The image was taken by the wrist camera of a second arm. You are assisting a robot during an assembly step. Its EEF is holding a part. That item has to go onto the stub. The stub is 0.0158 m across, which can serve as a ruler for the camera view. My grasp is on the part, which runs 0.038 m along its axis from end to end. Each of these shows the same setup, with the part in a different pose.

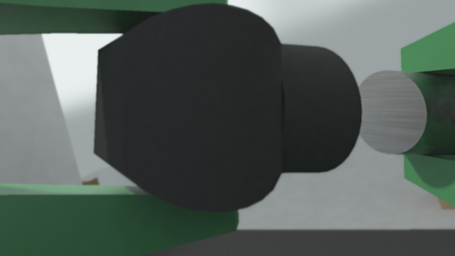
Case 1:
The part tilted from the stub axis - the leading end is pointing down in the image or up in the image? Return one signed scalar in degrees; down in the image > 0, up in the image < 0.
0
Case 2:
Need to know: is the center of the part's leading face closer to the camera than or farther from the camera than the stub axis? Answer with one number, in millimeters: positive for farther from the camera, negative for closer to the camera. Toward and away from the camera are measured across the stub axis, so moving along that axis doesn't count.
0
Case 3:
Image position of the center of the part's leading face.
x=312, y=108
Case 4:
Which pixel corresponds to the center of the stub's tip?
x=385, y=111

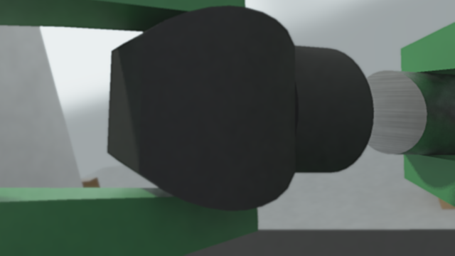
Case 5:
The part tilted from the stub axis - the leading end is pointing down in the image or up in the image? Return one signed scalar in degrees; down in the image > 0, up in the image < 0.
0
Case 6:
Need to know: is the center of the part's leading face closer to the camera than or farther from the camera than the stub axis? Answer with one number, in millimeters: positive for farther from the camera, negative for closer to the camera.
0
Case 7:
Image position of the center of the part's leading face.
x=322, y=109
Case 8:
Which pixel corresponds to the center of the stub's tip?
x=385, y=111

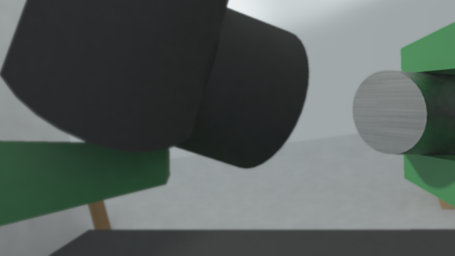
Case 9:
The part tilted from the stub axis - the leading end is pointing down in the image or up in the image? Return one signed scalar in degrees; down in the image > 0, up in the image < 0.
+16
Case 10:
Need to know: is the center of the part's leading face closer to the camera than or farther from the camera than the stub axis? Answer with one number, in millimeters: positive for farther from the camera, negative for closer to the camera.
-7
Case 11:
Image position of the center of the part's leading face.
x=259, y=98
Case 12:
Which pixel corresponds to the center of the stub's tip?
x=385, y=111

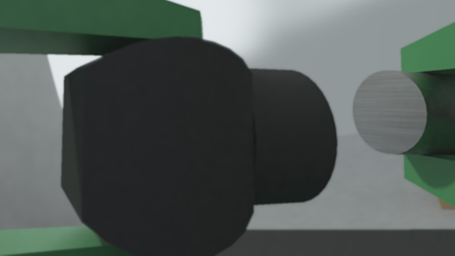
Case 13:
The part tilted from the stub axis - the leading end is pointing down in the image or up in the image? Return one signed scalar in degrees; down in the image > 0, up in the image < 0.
-1
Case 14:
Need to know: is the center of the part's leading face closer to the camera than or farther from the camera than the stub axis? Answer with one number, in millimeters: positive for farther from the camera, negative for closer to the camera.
-1
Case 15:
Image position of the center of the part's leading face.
x=287, y=134
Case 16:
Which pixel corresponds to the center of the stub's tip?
x=385, y=111

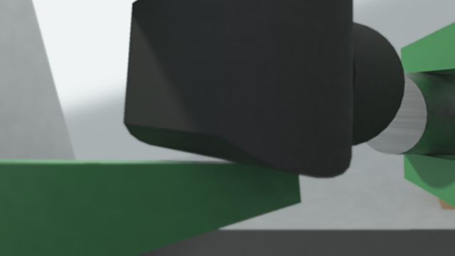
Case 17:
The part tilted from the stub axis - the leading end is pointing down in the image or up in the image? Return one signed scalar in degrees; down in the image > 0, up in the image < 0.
+3
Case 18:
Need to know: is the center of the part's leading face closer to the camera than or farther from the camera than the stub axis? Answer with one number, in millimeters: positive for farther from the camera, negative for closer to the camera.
-2
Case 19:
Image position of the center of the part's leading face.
x=335, y=83
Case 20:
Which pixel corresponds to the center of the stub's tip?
x=385, y=111

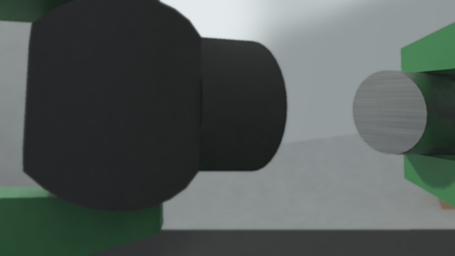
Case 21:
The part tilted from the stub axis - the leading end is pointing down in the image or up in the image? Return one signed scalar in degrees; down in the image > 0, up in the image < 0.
0
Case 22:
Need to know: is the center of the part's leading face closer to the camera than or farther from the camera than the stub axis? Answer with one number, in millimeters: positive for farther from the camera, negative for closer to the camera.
0
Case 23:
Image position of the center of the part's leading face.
x=247, y=105
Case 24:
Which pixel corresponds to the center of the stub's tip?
x=385, y=111
